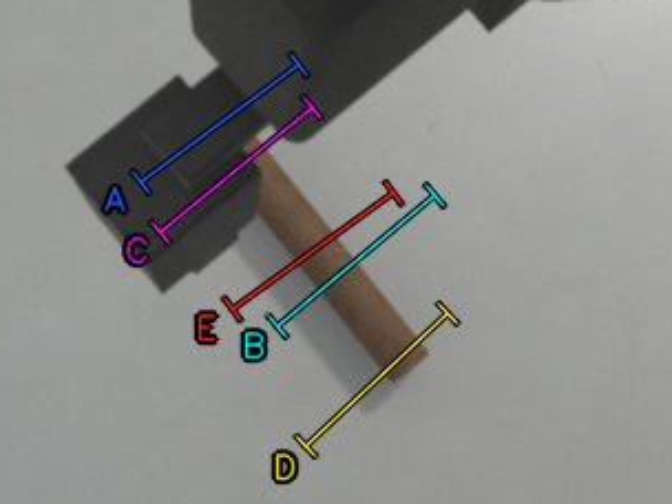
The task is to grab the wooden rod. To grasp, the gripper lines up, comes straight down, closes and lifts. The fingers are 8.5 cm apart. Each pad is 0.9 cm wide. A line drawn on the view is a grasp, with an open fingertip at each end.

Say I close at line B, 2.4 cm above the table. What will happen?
The fingers miss it, and close on air.
